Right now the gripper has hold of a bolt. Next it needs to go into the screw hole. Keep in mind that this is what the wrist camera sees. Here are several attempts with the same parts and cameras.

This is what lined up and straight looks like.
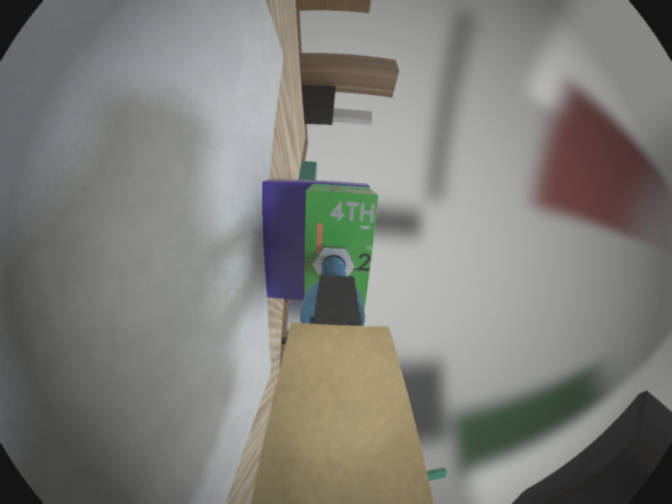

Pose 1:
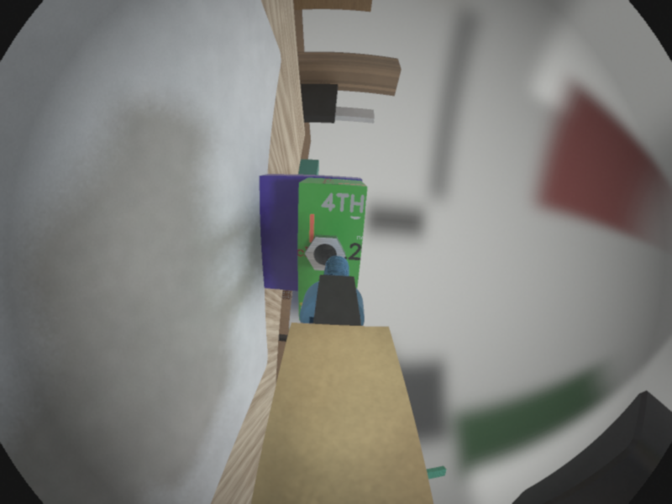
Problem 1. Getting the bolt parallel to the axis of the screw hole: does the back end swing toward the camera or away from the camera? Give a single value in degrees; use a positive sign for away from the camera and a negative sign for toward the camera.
-1.1
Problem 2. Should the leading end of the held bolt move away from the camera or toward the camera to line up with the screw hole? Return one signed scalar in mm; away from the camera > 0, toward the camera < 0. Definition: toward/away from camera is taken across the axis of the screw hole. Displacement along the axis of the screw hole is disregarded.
-2.4
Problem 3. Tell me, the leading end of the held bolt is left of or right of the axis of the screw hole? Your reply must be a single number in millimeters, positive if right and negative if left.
8.9
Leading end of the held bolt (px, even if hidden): (337, 265)
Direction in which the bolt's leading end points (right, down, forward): [0.05, -0.38, 0.92]

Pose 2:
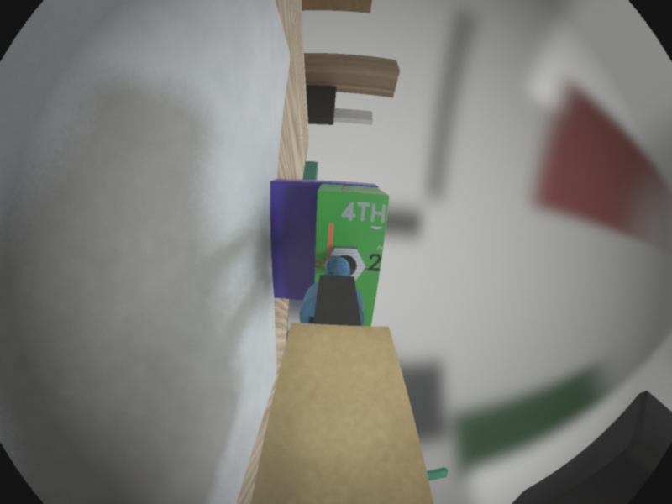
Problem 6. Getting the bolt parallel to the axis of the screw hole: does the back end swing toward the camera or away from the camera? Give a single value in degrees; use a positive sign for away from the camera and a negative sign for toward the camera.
0.0
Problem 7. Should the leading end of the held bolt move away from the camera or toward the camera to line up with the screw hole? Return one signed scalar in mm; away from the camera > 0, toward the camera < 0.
0.6
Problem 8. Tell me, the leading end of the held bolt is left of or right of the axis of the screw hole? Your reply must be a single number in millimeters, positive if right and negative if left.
-4.5
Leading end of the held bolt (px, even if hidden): (338, 267)
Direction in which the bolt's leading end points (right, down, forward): [0.06, -0.36, 0.93]

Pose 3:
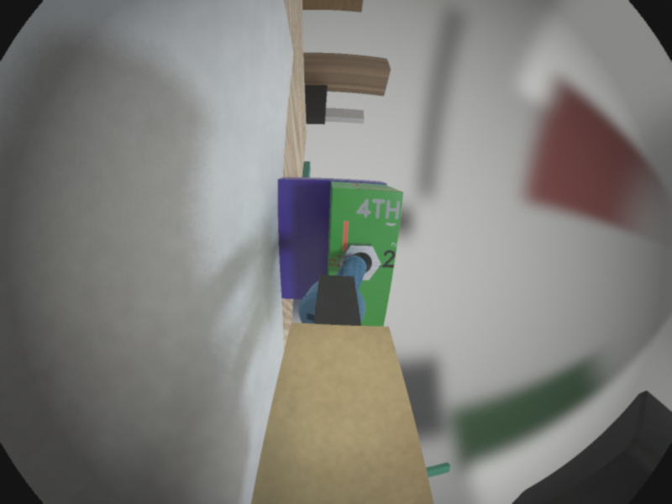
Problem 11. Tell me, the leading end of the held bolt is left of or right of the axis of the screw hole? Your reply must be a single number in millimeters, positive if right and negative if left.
-3.8
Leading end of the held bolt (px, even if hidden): (355, 266)
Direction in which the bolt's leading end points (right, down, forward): [0.28, -0.38, 0.88]

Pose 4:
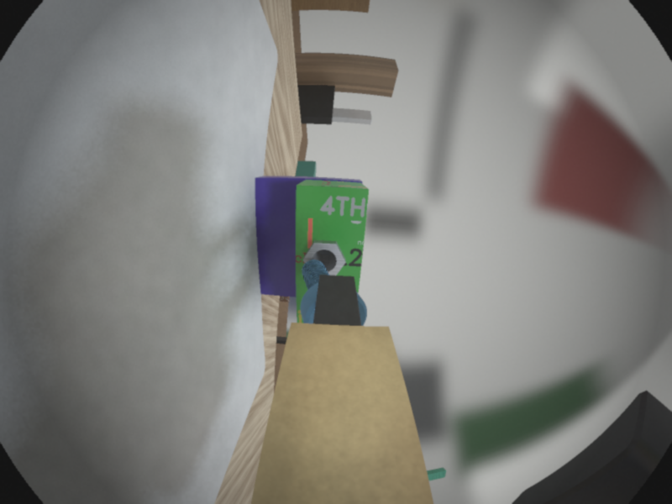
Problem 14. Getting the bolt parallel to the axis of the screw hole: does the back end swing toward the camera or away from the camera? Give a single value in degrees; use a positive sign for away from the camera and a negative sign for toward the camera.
3.8
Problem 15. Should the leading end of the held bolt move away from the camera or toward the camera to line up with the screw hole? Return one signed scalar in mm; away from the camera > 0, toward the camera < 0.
-5.8
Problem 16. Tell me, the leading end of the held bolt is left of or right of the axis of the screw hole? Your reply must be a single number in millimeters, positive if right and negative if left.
-6.5
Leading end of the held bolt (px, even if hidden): (313, 270)
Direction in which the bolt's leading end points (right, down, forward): [-0.27, -0.33, 0.90]

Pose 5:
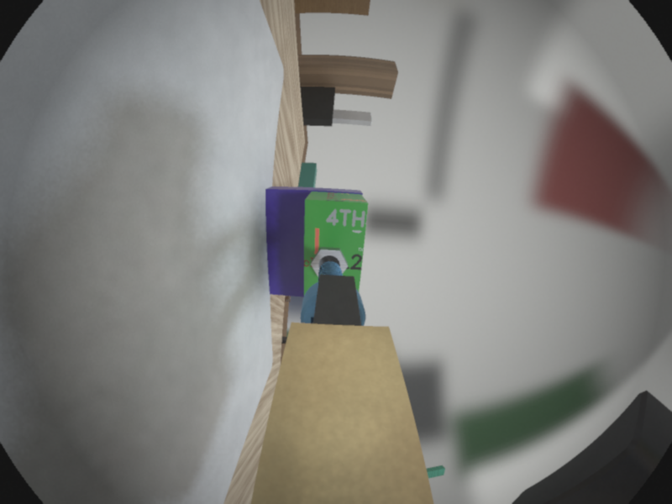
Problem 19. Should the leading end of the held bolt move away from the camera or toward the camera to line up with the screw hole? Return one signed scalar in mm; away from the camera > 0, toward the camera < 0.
6.0
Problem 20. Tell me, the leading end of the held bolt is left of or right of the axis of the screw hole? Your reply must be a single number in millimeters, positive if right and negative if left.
0.8
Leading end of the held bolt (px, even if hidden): (330, 271)
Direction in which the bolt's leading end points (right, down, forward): [-0.05, -0.30, 0.95]

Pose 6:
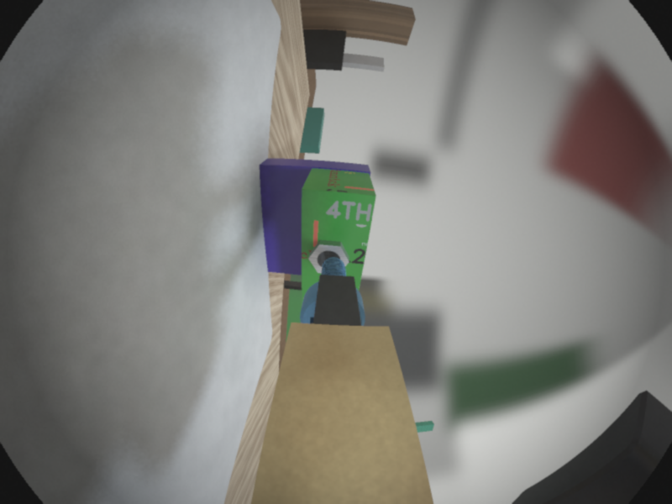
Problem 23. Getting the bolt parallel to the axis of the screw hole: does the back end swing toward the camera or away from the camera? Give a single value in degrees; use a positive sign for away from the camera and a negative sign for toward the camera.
13.9
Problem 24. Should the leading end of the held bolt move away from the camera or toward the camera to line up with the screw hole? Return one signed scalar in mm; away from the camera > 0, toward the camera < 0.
1.8
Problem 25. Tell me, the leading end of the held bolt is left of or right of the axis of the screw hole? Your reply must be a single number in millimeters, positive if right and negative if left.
3.8
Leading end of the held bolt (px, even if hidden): (333, 267)
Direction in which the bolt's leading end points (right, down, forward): [0.00, -0.36, 0.93]

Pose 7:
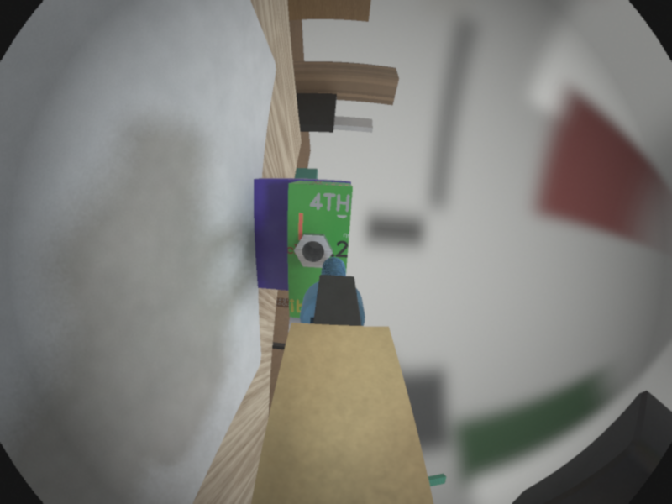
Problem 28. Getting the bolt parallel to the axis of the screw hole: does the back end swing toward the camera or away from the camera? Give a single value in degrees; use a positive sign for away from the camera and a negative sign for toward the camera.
-1.8
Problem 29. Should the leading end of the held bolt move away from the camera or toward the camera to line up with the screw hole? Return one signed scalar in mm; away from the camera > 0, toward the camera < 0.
-1.3
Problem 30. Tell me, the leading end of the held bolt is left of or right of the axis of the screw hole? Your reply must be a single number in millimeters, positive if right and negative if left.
16.4
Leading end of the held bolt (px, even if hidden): (333, 267)
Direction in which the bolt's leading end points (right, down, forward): [0.00, -0.36, 0.93]
